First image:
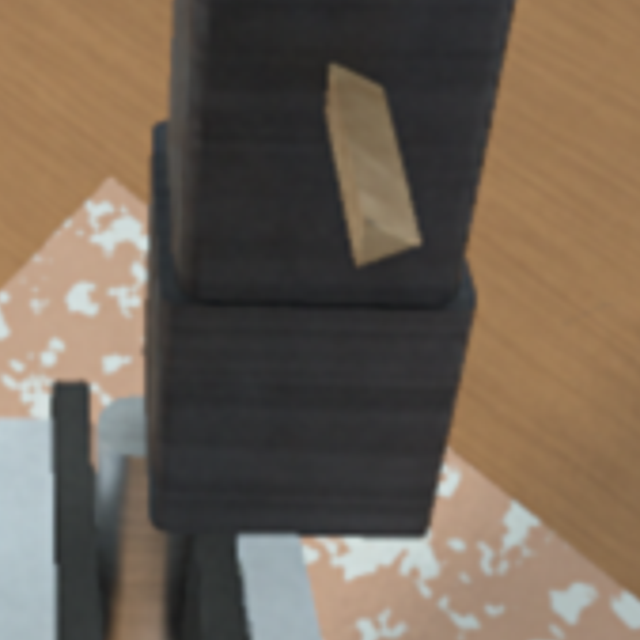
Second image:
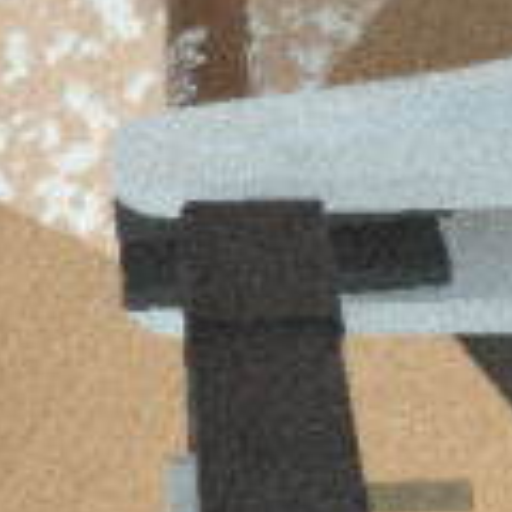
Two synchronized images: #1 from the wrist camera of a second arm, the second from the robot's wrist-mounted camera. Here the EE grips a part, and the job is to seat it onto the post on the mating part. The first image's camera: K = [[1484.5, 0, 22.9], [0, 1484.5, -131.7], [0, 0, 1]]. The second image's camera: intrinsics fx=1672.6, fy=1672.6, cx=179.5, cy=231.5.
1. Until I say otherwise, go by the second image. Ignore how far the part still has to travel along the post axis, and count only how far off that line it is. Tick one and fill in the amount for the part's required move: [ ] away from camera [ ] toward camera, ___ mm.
Away from camera, 6.2 mm
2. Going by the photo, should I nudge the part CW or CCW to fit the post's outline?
Nudge it 2° CCW.
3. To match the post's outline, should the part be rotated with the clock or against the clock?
against
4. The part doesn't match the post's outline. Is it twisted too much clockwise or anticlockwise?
clockwise
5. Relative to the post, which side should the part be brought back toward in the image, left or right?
Left
